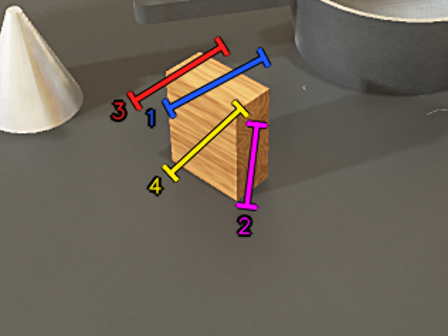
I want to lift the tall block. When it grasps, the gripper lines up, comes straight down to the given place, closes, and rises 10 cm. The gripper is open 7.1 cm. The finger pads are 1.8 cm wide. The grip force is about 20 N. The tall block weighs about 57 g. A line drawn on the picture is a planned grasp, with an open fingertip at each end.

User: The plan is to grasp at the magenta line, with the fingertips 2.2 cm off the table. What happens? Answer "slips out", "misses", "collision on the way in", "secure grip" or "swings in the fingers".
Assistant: slips out
